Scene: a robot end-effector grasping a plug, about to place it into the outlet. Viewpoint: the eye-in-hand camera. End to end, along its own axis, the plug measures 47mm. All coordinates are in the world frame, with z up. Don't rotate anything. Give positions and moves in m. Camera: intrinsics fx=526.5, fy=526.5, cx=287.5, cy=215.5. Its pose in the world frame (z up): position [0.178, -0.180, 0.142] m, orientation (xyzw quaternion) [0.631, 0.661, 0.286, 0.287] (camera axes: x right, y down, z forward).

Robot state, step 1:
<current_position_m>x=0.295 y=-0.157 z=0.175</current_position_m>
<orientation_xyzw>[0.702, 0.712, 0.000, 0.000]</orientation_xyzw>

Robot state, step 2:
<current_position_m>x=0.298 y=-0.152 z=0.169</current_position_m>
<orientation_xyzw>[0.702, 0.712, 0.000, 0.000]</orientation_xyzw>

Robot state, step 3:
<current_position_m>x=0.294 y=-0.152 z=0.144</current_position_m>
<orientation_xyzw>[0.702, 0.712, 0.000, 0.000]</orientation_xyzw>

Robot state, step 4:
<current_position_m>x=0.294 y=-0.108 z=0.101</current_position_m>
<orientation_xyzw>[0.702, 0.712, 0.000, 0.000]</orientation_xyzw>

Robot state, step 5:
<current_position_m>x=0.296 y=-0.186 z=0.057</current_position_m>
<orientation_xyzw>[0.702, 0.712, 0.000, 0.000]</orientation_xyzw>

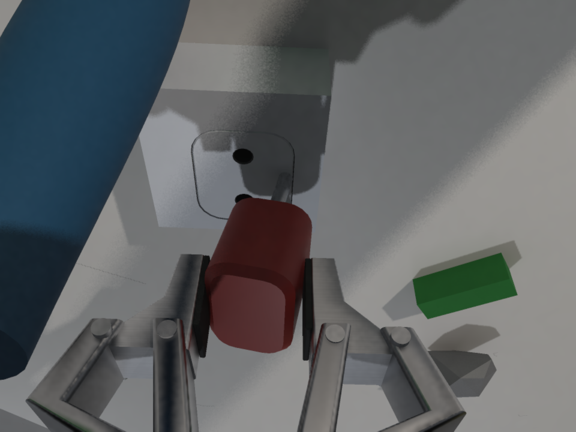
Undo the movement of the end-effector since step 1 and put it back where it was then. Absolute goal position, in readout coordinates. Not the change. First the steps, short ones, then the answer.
Now at x=0.296 y=-0.186 z=0.057
Move by x=-0.001 y=0.029 z=0.118
x: 0.296 - 0.001 = 0.295
y: -0.186 + 0.029 = -0.157
z: 0.057 + 0.118 = 0.175
=> x=0.295 y=-0.157 z=0.175
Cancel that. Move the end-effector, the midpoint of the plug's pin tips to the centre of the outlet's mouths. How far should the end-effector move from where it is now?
x=-0.007 y=-0.013 z=-0.001
